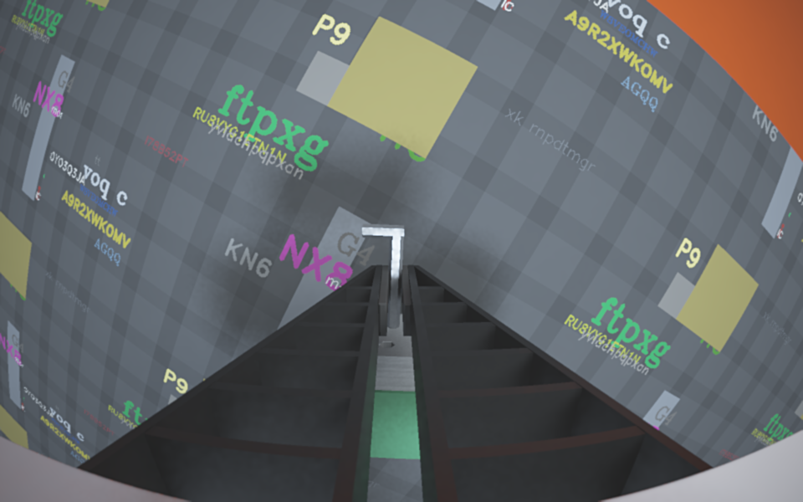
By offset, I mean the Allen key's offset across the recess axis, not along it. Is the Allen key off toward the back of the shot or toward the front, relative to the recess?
Toward the front
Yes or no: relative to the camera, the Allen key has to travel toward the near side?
No
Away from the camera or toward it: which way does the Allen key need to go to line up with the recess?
away
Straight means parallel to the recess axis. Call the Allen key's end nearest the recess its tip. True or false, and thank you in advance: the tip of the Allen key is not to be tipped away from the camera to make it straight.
False
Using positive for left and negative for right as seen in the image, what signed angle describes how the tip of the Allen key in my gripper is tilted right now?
2°
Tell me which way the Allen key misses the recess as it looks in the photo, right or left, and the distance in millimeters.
Right, 1.9 millimeters
